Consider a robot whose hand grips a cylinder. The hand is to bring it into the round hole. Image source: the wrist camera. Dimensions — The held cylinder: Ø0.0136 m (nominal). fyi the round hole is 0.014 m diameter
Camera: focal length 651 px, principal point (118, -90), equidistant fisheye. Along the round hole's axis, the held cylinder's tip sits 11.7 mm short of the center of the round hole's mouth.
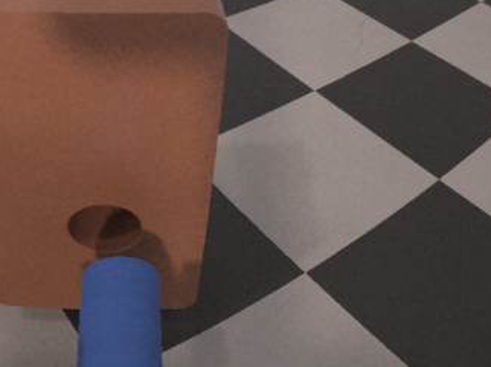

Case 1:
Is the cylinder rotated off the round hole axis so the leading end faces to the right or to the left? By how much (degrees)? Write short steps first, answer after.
Leading end at (120, 279)
10 mm back along its center line: (119, 324)
If it were straight, that would be at (120, 324)
The difference has a component of 0.2 px to the left
At about 6.04 px/mm, that's 0.2 / 6.04 = 0.0 mm
Its back end leans asin(0.0 / 10) = 0° that way
So: 0°
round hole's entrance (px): (104, 230)
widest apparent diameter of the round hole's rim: 74 px
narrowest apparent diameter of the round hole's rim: 45 px
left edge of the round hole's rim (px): (67, 229)
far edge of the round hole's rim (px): (104, 252)
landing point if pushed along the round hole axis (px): (120, 230)
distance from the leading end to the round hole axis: 3.0 mm
